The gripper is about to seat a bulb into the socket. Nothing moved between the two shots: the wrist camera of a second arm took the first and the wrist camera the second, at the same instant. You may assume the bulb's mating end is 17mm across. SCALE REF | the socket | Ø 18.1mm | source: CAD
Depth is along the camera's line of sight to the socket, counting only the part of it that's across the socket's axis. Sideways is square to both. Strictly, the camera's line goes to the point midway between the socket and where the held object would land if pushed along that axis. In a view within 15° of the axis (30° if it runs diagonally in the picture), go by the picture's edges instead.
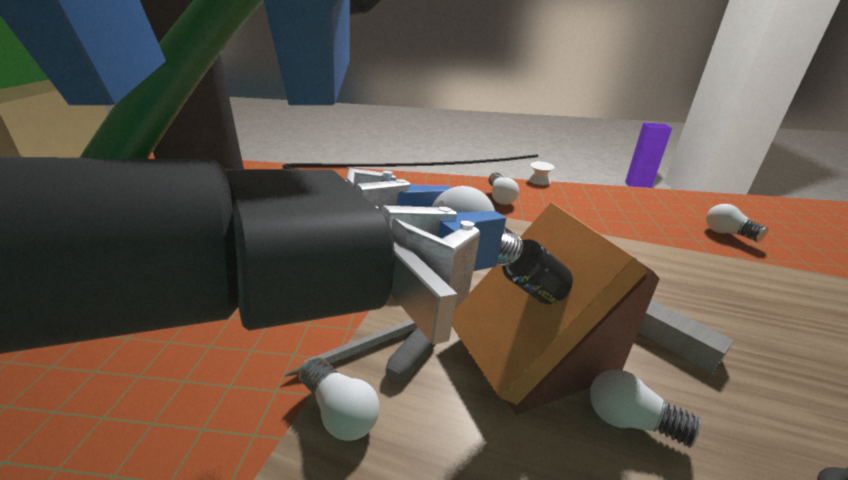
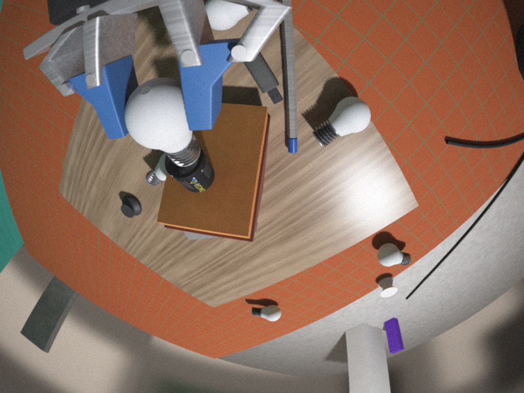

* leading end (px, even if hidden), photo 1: (508, 250)
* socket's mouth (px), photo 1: (522, 260)
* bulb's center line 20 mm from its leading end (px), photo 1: (483, 233)
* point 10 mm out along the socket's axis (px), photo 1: (511, 251)
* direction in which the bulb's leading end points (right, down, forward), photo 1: [0.70, 0.40, 0.59]
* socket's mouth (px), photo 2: (183, 158)
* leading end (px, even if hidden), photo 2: (185, 153)
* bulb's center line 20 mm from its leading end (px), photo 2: (172, 133)
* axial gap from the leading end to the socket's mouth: 7 mm
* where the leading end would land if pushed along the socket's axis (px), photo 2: (190, 158)
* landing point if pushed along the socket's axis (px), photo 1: (516, 256)
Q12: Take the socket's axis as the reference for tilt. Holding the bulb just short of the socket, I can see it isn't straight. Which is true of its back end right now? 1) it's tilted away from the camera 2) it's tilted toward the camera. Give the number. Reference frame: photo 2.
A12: 1
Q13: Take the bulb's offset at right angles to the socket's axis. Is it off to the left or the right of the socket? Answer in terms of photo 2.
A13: right
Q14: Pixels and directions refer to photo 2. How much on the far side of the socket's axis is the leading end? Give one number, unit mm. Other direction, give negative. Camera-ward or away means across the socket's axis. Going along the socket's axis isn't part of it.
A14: -3
